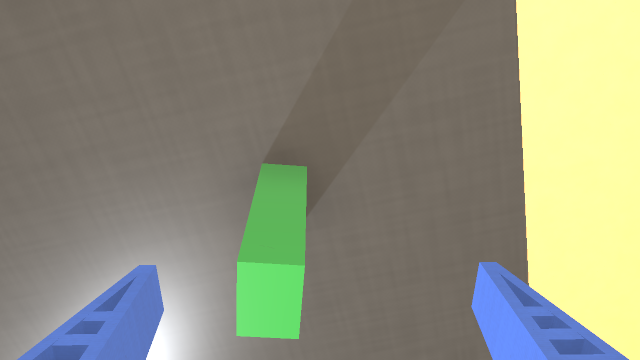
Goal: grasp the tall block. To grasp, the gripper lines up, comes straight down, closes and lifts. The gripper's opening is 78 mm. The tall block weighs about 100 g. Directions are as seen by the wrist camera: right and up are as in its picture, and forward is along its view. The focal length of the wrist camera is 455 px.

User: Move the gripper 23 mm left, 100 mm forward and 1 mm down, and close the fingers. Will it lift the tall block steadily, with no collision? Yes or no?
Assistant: Yes
